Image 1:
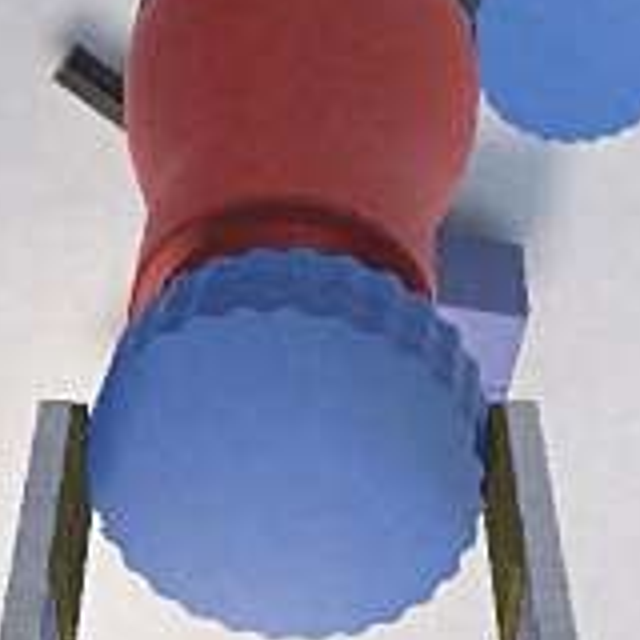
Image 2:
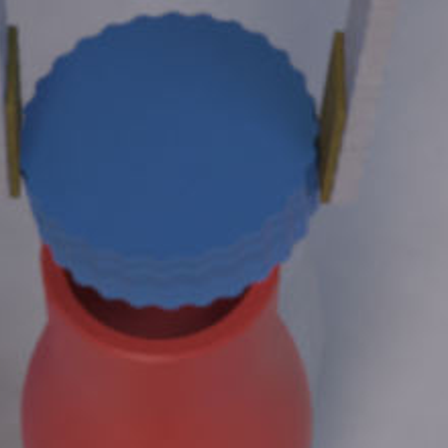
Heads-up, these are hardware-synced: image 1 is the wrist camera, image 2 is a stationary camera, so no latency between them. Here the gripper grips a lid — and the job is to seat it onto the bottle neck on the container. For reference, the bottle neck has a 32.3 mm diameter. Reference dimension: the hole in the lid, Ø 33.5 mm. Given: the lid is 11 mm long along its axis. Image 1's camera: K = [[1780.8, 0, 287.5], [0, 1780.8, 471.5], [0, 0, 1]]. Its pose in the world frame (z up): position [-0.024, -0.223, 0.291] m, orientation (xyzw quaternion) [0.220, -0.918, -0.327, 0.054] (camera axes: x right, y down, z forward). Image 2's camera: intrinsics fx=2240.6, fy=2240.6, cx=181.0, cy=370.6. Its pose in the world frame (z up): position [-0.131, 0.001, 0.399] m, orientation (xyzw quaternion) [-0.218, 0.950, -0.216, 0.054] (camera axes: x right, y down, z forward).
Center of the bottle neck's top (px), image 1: (281, 332)
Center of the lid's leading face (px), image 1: (296, 418)
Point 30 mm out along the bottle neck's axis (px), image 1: (265, 518)
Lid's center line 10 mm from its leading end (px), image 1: (283, 477)
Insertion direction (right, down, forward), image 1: [0.05, -0.62, 0.78]
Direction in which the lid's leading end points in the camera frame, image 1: [0.13, -0.57, 0.81]
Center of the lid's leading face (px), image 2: (175, 182)
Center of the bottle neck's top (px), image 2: (160, 251)
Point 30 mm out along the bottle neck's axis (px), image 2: (155, 132)
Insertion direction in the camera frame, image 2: [0.01, 0.43, 0.90]
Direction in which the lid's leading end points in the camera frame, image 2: [0.09, 0.49, 0.87]
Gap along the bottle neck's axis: 0.0162 m
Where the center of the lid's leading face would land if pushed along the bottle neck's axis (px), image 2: (177, 244)
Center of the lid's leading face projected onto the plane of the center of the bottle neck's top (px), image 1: (302, 325)
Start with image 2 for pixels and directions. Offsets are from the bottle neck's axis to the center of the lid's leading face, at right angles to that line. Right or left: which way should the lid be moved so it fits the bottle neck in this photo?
left
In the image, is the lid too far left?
No
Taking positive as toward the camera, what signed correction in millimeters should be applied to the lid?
+1.0 mm
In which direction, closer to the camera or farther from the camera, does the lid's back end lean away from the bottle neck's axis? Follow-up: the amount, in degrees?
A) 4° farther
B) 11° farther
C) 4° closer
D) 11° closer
A
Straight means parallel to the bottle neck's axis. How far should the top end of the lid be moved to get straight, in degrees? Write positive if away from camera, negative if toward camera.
-4°
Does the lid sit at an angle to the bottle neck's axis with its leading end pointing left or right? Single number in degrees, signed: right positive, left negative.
5
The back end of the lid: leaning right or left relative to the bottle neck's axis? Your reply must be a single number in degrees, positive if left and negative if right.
5
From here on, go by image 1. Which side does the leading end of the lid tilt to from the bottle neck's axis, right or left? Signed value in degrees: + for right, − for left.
5
